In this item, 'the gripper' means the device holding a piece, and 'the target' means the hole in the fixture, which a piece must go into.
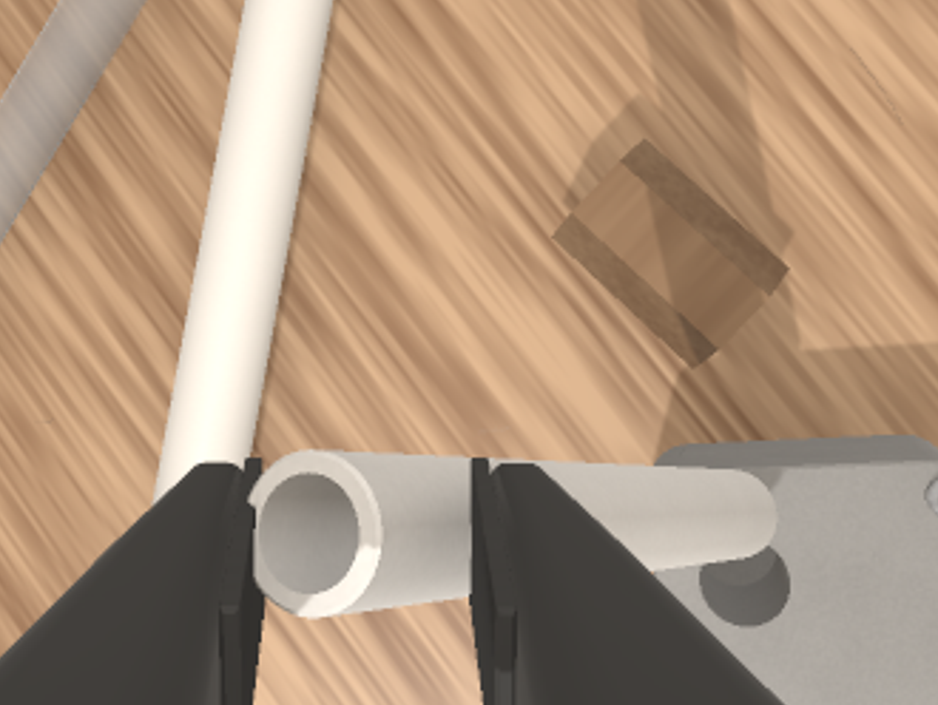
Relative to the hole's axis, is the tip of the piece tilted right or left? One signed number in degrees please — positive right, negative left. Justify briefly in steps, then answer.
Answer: Tip at (733, 513)
50 mm back along its center line: (625, 518)
If it were straight, that would be at (754, 596)
The difference has a component of 127.7 px left
At about 8.51 px/mm, that's 127.7 / 8.51 = 15.0 mm
Its back end leans asin(15.0 / 50) = 17° that way, so its tip points right
Answer: 17

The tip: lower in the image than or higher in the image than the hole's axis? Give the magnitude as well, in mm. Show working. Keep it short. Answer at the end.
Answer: Tip at (733, 513), hole at (744, 581)
Gap along the axis ≈ 9.7 mm
Pushed straight in, it lands at (730, 501)
Its miss has a component of 79.7 px up in the image
Scale that way ≈ 6.51 px/mm
Offset = 79.7 / 6.51 = 12.2 mm
Answer: 12.2 mm higher

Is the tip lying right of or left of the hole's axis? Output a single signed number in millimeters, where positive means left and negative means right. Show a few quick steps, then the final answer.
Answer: Tip at (733, 513), hole at (744, 581)
Gap along the axis ≈ 9.7 mm
Pushed straight in, it lands at (730, 501)
Its miss has a component of 12.6 px left
Scale that way ≈ 6.61 px/mm
Offset = 12.6 / 6.61 = 1.9 mm
Answer: 1.9

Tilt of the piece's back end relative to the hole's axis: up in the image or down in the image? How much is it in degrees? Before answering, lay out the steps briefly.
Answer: Tip at (733, 513)
50 mm back along its center line: (625, 518)
If it were straight, that would be at (754, 596)
The difference has a component of 65.9 px up in the image
At about 8.44 px/mm, that's 65.9 / 8.44 = 7.8 mm
Its back end leans asin(7.8 / 50) = 9° that way, so its tip points down in the image
Answer: 9° up

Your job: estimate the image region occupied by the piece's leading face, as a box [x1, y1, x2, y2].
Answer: [691, 469, 776, 558]

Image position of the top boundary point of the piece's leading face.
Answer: (734, 469)

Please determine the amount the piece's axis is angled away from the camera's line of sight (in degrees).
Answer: 15

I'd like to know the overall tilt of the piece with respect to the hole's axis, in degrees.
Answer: 20
